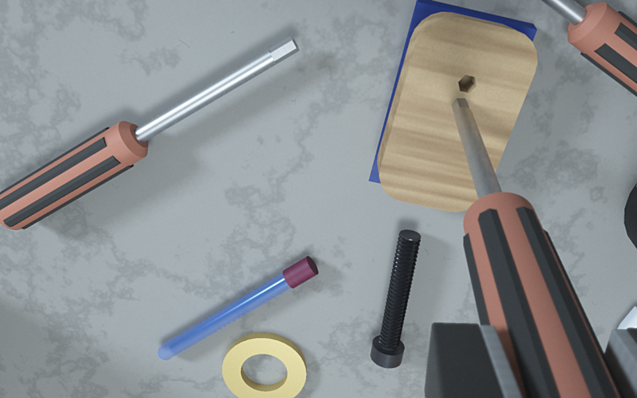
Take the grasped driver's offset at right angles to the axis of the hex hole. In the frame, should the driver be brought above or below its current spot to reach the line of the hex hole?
Above
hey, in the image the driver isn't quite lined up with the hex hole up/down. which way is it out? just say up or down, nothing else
down
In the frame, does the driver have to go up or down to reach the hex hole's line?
It has to go up in the frame.
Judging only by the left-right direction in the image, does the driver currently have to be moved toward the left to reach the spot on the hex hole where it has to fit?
No
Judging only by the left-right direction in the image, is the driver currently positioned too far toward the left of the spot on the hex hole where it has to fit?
Yes
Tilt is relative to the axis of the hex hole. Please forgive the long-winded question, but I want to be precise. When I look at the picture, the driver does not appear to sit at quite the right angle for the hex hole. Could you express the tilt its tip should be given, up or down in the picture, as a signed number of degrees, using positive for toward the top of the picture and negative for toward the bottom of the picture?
-5°
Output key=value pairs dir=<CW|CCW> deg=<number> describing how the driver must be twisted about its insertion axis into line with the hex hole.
dir=CW deg=12
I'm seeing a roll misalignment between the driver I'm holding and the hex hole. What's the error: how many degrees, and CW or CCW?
12° CCW
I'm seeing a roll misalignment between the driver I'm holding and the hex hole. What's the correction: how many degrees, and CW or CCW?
12° CW
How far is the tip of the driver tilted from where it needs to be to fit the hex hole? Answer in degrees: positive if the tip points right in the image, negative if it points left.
+3°
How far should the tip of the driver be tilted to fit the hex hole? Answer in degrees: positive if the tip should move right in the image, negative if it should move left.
-3°
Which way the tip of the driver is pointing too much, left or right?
It points too much to the right.
